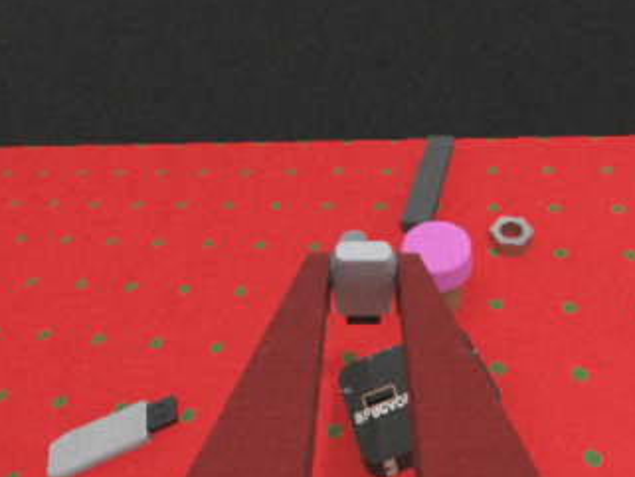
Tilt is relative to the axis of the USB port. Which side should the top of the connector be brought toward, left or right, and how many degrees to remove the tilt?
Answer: Left, 5°
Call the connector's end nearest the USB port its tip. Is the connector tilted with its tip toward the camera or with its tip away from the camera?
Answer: It's tilted 18° with its tip away from the camera.
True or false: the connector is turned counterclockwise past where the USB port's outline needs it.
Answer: False
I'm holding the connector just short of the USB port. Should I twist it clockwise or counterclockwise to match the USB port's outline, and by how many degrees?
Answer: Counterclockwise, 19 degrees.
